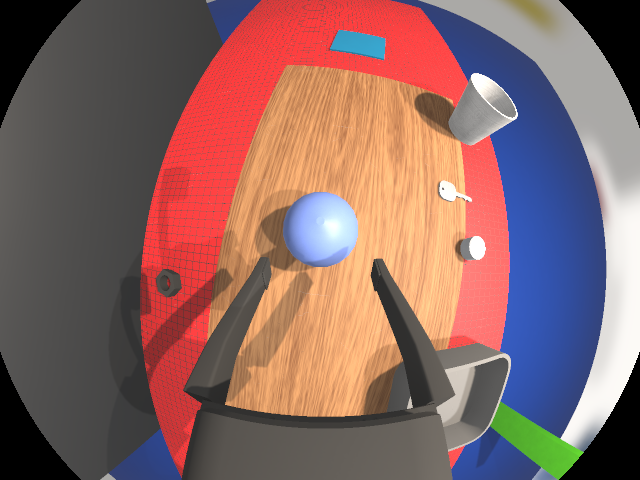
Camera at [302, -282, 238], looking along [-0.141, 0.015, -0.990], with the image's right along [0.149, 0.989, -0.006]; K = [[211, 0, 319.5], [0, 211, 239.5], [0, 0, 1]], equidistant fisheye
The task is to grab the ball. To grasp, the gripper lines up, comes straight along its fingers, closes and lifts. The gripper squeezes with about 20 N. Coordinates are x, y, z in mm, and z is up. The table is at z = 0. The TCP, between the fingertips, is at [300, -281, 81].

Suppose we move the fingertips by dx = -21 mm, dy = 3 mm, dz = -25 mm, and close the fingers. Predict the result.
It slips out of the fingers as they lift.

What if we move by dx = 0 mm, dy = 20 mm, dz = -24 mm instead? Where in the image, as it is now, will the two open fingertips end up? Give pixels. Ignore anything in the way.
[299, 263] and [387, 263]

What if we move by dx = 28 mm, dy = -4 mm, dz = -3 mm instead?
[272, 302] and [371, 303]

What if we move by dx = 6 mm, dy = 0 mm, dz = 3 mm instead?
[270, 274] and [374, 275]

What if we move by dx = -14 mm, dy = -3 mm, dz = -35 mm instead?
[274, 252] and [357, 253]

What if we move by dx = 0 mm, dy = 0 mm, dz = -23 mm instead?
[277, 266] and [365, 267]

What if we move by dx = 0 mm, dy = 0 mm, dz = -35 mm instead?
[279, 266] and [363, 267]

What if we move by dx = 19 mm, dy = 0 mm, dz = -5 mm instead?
[275, 290] and [374, 291]

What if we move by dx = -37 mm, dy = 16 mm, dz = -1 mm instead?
[285, 215] and [382, 217]
